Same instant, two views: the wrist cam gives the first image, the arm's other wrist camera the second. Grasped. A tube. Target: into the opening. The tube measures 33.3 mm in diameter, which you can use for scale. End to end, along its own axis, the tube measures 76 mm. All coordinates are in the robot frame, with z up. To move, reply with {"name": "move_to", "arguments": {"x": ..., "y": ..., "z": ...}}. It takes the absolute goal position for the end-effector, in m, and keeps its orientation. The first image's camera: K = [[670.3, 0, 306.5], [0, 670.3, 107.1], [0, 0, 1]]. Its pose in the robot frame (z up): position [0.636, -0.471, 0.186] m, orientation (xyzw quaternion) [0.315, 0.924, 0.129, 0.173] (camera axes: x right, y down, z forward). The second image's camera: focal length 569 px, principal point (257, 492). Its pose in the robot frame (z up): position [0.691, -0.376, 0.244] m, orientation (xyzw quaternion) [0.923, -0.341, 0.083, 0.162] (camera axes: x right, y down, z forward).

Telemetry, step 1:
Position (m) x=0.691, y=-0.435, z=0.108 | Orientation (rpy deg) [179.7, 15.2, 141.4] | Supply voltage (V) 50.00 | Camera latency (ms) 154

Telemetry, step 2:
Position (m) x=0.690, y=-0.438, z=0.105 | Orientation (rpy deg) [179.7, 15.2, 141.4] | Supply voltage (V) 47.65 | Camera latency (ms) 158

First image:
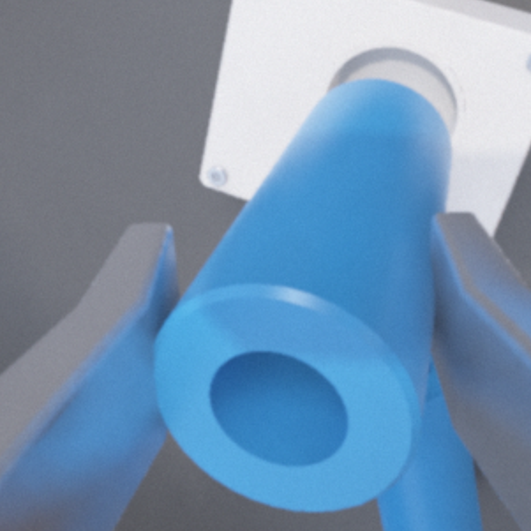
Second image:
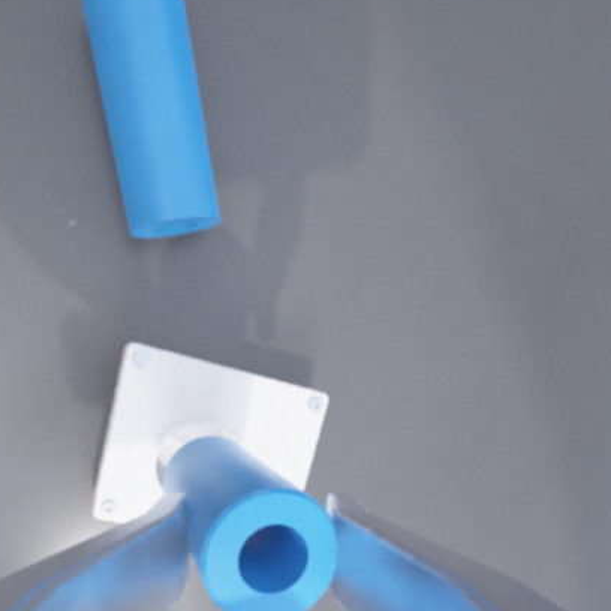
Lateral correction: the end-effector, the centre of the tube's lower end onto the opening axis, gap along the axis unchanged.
{"name": "move_to", "arguments": {"x": 0.690, "y": -0.438, "z": 0.105}}
